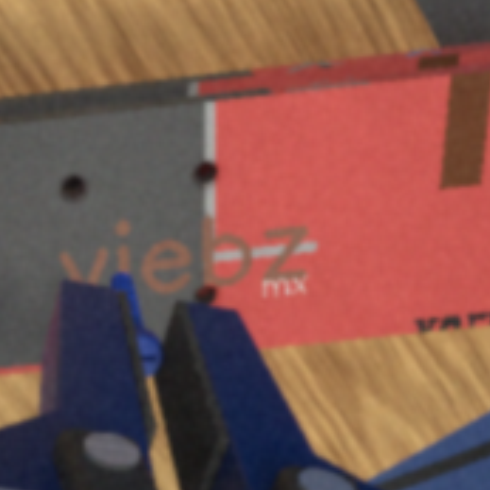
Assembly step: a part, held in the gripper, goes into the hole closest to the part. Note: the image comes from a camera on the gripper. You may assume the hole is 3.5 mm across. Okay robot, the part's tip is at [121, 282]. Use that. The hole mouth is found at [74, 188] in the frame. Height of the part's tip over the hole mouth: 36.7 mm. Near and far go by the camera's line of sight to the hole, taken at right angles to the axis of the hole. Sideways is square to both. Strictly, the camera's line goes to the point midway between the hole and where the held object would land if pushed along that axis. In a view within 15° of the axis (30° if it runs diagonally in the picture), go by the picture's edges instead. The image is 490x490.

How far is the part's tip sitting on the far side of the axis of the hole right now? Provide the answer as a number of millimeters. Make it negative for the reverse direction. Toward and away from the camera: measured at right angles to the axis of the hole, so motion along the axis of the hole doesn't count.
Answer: 1.6
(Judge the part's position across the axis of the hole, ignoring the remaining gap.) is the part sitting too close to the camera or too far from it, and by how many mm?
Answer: too far from the camera, 1.6 mm
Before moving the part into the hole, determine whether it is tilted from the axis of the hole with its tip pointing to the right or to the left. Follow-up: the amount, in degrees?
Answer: Unclear from this view: somewhere between 30° left and 28° right. A closer look or another angle would help.
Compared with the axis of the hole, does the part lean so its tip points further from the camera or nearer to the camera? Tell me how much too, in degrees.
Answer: Hard to tell from this view: probably between 9° nearer and 53° further. A closer look or another angle would help.
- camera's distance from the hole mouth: 18.2 cm
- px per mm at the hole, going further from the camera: 6.2
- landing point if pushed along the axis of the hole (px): [88, 193]
